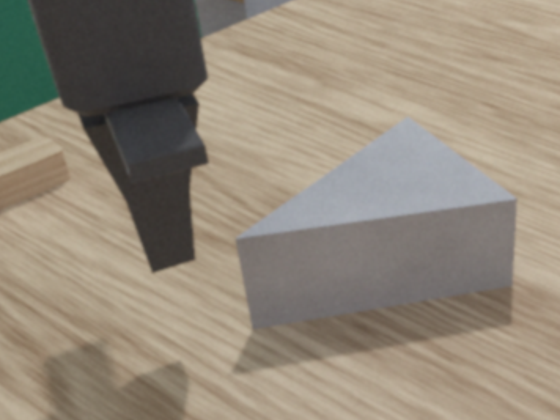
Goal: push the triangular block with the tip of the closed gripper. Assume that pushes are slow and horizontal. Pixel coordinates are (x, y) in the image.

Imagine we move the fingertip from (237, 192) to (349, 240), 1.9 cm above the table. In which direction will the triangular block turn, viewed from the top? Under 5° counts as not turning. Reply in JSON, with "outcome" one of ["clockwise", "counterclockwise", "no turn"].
{"outcome": "counterclockwise"}
